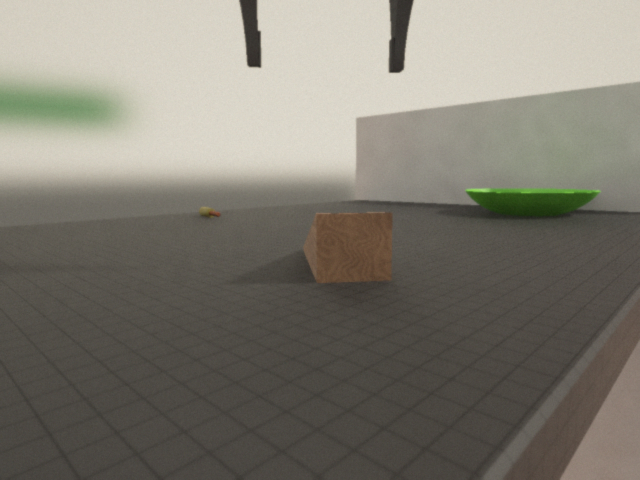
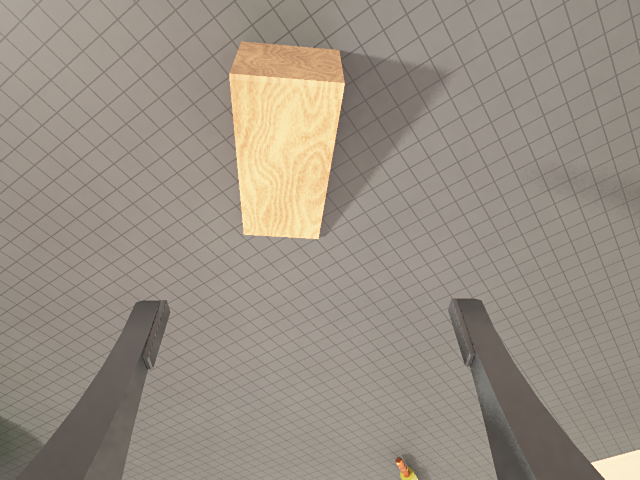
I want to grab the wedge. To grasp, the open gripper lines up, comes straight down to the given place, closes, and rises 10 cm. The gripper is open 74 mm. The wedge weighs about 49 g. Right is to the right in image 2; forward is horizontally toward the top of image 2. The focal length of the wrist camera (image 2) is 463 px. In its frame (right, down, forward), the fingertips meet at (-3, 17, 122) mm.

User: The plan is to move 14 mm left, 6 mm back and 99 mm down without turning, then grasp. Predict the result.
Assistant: It's held firmly, and lifts cleanly.

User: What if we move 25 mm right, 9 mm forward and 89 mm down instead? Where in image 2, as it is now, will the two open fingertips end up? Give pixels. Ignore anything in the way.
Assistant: (279, 122) and (463, 122)

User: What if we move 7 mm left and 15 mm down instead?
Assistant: (158, 267) and (414, 266)
